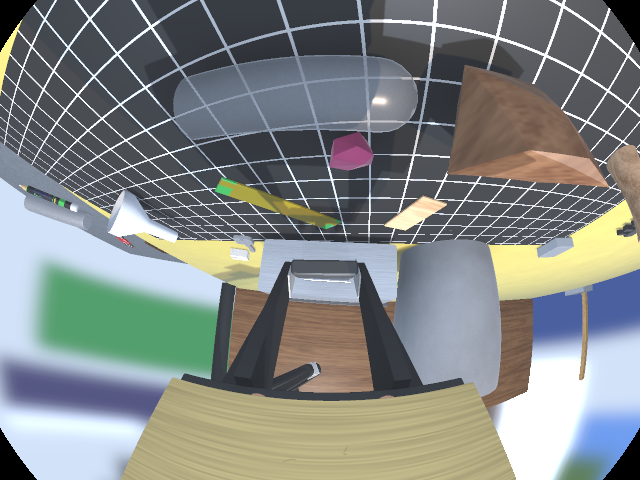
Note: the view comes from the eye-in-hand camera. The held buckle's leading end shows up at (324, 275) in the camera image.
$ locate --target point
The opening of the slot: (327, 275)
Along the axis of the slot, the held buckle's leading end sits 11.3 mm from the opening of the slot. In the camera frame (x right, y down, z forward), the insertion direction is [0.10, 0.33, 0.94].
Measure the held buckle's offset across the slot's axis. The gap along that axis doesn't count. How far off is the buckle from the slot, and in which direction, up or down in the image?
2 mm down
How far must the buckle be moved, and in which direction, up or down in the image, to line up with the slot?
2 mm up
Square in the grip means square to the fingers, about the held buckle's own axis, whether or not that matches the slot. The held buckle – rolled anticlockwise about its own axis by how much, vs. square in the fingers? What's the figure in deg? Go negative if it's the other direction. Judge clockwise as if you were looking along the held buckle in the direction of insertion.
0
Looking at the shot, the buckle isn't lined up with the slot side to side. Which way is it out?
Left
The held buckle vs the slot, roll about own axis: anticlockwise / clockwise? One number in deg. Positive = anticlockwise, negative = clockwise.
3
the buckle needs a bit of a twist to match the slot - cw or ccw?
cw
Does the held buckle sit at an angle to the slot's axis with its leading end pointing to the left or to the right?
Left
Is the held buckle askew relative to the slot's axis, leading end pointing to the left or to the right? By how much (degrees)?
Left, 5°
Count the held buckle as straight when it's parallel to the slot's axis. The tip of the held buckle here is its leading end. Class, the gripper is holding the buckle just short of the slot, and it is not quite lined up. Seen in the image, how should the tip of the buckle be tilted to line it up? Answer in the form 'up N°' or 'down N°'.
down 4°
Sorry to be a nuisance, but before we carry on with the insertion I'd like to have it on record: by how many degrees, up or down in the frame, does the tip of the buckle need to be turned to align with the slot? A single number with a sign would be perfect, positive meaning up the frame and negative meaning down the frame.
-4°
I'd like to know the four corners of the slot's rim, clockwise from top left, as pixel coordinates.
(305, 270), (349, 272), (349, 280), (304, 278)
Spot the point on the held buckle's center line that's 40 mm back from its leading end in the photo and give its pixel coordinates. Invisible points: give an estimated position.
(324, 267)
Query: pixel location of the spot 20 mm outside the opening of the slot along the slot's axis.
(325, 270)
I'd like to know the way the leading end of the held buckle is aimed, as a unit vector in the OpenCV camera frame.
[0.01, 0.26, 0.97]
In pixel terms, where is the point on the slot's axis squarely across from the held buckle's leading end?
(326, 272)
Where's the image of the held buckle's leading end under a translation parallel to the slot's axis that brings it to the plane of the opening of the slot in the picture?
(325, 277)
